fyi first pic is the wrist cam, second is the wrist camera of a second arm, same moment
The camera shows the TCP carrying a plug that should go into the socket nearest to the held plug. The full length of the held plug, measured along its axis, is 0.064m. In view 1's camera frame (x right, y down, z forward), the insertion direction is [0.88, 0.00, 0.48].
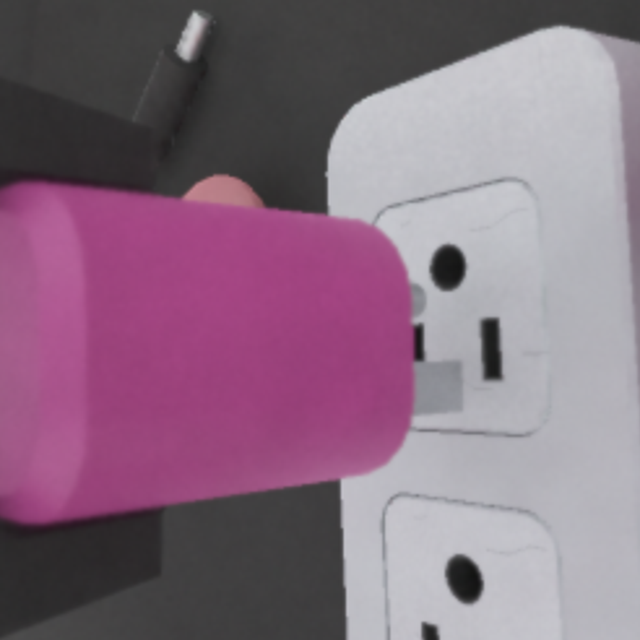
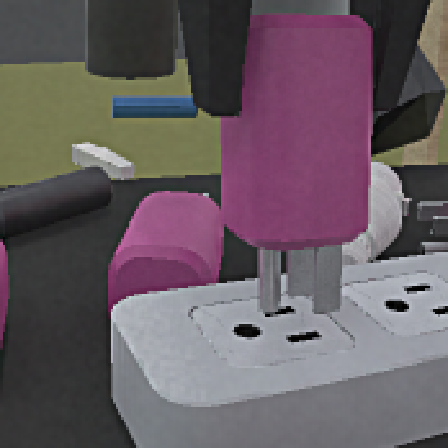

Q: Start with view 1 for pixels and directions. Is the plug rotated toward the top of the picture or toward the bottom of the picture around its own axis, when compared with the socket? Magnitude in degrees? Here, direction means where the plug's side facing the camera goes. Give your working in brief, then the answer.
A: Across its tip, its midline runs from [413, 282] to [416, 408]
Matched to the socket, that would run from [411, 283] to [418, 408]
So it's rolled about 1° toward the bottom of the picture
Final answer: down, 1 degree

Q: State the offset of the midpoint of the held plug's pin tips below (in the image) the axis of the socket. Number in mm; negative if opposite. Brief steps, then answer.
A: Tip at [414, 345], socket at [450, 311]
Gap along the axis ≈ 5.3 mm
Pushed straight in, it lands at [443, 344]
Its miss has a component of 32.9 px toward the bottom of the picture
Scale that way ≈ 7.54 px/mm
Offset = 32.9 / 7.54 = 4.4 mm
Final answer: 4.4

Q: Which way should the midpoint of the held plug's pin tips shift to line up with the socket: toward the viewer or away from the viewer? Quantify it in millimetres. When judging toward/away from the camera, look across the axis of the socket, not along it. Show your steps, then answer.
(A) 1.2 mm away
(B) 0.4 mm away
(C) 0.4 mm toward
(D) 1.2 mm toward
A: View 1: tip at [414, 345], socket at [450, 311]
View 2: tip at [292, 306], socket at [270, 327]
Let g be the gap along the axis, d the offset away from view 1's camera, and s the offset downward in view 1
s ≈ 4.4 mm
In view 1 it looks 4.3 mm out along the axis: 0.68 g + 0.74 d - 0.02 s = 4.3
In view 2 it looks 5.0 mm out along the axis: 0.88 g - 0.43 d + 0.21 s = 5.0
Solving: g = 5.2 mm, d = 1.2 mm
Final answer: D

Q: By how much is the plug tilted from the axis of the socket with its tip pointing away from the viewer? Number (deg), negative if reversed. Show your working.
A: If it were straight, the plug would be seen about 45° from end-on
It's seen about 36° from end-on
Its rear end leans 45 - 36 = 9° toward the viewer, so its tip points away from the viewer
Final answer: 9
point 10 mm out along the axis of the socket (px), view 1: [393, 311]
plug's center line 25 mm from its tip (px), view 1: [280, 347]
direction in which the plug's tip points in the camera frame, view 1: [0.79, 0.01, 0.61]
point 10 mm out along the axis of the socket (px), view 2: [274, 287]
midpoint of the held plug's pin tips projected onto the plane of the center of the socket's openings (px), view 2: [290, 327]

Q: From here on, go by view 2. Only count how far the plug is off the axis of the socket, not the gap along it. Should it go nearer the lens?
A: Yes

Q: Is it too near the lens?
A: No
